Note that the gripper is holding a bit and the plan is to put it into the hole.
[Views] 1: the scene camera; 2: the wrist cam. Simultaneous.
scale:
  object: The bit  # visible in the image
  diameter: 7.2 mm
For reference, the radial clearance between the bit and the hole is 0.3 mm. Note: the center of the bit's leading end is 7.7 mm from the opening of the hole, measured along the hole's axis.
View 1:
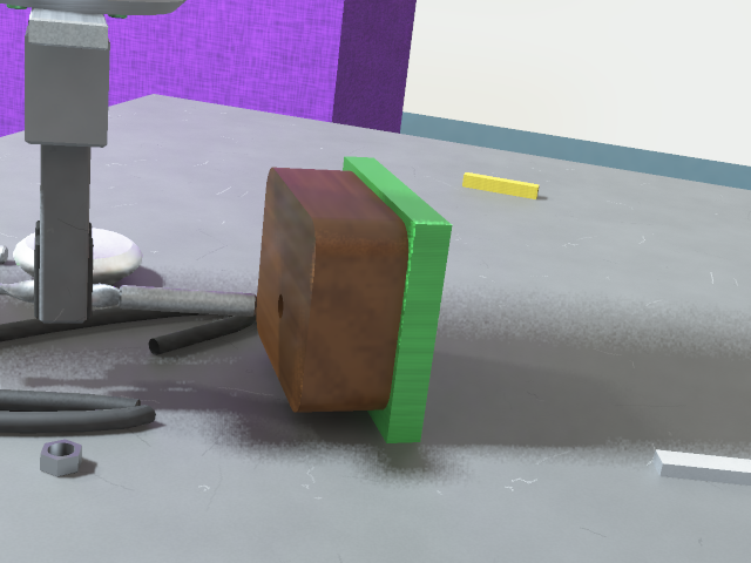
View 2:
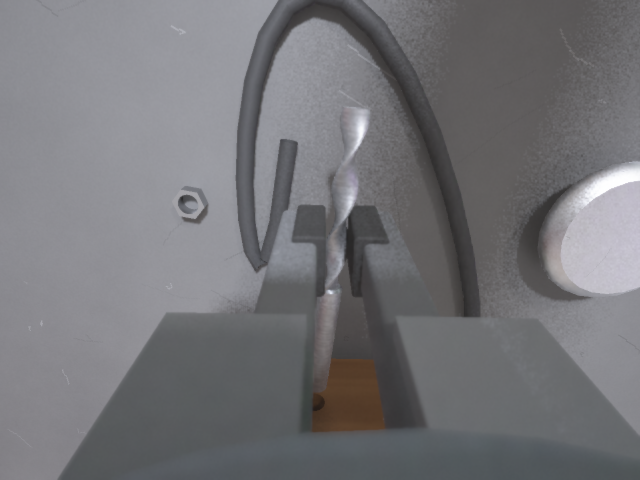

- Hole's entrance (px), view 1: (280, 306)
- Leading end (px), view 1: (255, 305)
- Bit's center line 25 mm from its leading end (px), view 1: (173, 300)
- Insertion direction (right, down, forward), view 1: [0.95, 0.01, 0.30]
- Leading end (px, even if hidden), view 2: (316, 385)
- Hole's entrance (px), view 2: (314, 402)
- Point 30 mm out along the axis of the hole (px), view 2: (314, 333)
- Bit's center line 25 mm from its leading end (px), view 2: (324, 328)
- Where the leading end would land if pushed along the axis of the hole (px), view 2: (315, 402)
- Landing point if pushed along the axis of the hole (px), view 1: (280, 305)
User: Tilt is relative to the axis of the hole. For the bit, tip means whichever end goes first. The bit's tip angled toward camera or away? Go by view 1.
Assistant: toward
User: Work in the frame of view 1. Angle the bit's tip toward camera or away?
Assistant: away
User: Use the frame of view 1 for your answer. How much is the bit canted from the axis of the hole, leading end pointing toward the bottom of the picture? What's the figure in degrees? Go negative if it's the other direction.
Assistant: 3.4
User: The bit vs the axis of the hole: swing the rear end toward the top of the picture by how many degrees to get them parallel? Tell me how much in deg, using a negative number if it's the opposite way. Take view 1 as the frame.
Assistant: -3.4
